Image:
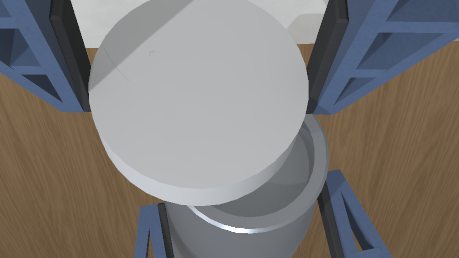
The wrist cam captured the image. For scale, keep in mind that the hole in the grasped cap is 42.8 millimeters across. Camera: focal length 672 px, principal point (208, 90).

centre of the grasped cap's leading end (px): (198, 107)
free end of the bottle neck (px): (247, 150)
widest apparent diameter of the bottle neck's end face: 158 px
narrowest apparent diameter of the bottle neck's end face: 147 px
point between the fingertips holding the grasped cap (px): (198, 97)
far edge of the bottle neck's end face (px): (253, 80)
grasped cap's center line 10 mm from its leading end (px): (198, 88)
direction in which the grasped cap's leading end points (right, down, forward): [-0.02, 0.42, 0.91]
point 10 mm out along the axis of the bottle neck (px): (250, 136)
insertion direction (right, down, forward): [-0.02, 0.42, 0.91]
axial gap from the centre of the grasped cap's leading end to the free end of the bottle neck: 19.2 mm
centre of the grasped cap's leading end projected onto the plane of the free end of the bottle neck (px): (198, 137)
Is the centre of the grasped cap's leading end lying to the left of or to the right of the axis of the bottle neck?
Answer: left
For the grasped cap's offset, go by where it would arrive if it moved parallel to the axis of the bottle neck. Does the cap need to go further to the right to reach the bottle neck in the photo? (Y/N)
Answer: Y
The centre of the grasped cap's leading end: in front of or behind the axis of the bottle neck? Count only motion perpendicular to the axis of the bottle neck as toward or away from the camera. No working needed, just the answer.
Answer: behind
